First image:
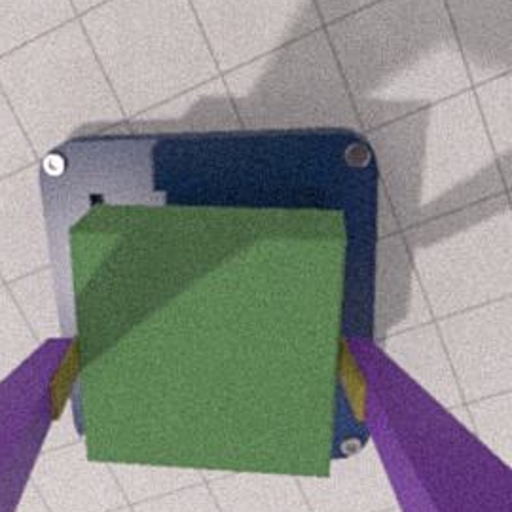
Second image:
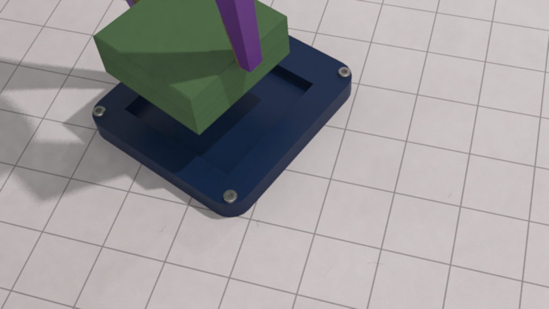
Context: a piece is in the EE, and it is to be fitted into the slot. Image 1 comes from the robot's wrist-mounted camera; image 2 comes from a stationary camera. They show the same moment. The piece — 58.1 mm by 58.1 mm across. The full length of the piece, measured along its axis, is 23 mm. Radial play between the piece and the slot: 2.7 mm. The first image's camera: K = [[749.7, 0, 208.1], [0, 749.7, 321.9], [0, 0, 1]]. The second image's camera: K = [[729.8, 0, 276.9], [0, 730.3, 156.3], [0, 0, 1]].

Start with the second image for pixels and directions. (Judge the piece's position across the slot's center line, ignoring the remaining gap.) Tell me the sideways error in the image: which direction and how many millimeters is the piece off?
Left, 7 mm
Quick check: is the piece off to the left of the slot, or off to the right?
It's off to the left.
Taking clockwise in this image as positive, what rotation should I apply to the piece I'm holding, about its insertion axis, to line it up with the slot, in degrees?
-3°
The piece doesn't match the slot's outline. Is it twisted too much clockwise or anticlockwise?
clockwise
